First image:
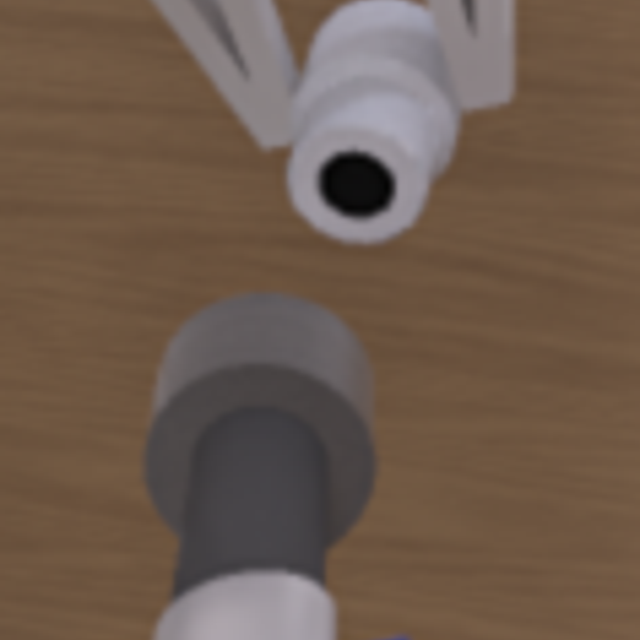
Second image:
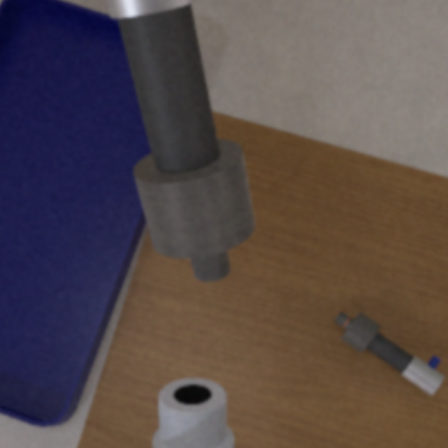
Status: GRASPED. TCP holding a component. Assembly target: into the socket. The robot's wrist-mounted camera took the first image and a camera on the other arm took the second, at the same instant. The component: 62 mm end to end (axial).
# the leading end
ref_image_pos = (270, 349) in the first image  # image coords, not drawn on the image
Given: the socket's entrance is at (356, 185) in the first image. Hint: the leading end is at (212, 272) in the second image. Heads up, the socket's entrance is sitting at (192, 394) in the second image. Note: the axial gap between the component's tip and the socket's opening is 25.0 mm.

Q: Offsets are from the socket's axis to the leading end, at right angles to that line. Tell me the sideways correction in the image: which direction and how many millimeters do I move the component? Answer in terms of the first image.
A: Right, 3 mm

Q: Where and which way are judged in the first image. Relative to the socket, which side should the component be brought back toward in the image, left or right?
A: Right

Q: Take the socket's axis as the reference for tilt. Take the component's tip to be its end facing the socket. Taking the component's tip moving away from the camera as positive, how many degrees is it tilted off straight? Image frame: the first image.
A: 12°

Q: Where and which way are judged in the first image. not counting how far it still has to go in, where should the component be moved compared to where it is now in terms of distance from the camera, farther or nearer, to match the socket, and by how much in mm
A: nearer, 2 mm

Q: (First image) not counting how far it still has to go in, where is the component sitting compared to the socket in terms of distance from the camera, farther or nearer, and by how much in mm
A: farther, 2 mm
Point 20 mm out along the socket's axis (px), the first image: (323, 304)
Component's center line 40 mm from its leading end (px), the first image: (248, 599)
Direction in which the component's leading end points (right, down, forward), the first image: [-0.03, -0.44, 0.90]
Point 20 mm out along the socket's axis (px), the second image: (190, 299)
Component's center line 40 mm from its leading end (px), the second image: (159, 34)
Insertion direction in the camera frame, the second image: [-0.01, 0.88, 0.47]
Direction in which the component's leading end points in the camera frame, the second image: [0.17, 0.80, 0.57]
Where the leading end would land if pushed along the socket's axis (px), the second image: (213, 393)
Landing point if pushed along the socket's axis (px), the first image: (316, 196)
